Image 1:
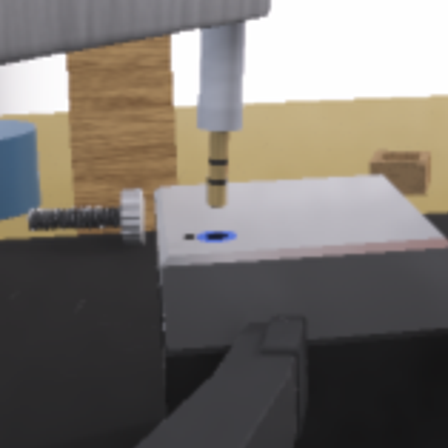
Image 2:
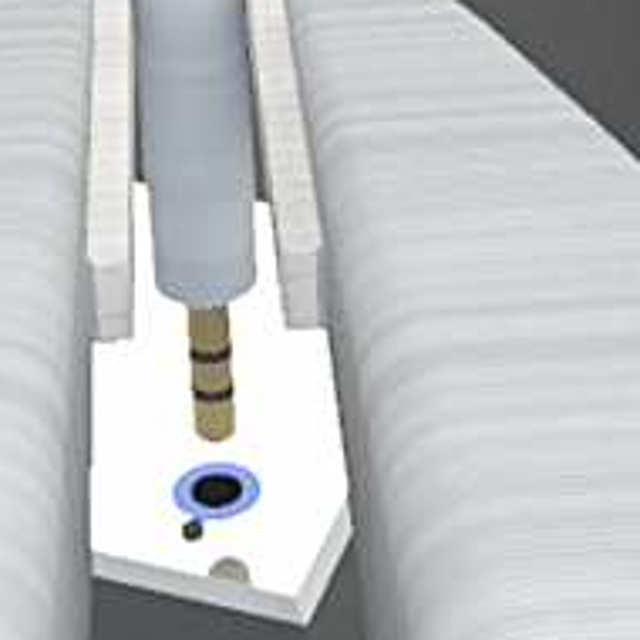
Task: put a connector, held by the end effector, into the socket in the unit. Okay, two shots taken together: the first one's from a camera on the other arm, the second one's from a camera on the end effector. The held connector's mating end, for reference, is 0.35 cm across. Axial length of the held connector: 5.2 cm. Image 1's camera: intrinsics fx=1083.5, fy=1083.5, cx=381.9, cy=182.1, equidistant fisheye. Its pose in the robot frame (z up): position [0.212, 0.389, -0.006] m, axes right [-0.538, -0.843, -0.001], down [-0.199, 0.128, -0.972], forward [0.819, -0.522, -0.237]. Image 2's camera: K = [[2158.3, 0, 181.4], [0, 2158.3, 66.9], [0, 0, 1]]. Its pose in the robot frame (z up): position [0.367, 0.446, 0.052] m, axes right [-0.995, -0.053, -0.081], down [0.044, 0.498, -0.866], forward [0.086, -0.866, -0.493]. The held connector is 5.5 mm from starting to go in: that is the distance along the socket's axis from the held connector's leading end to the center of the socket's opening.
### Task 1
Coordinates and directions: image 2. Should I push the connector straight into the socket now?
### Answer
Not yet. Tilt the connector's upper end 4° toward the camera, pivoting on its leading end. Then push it straight in.
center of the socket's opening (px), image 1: (216, 236)
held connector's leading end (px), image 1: (216, 206)
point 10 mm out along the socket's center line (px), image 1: (214, 181)
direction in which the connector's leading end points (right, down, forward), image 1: [-0.07, 0.97, 0.22]
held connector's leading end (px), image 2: (215, 435)
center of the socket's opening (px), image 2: (216, 490)
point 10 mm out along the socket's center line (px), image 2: (207, 389)
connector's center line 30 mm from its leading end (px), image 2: (193, 85)
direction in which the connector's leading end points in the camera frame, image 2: [0.06, 0.90, 0.43]
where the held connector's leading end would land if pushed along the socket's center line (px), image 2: (220, 490)
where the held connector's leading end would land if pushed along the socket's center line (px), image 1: (217, 236)
